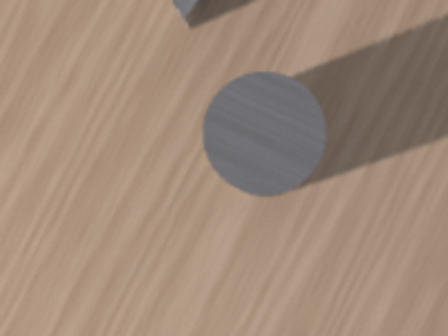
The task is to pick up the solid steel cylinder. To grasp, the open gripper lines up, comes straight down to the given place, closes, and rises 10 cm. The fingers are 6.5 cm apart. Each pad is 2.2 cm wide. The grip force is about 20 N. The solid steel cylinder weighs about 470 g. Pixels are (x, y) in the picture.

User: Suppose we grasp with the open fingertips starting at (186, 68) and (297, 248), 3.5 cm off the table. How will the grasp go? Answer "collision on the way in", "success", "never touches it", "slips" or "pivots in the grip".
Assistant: success
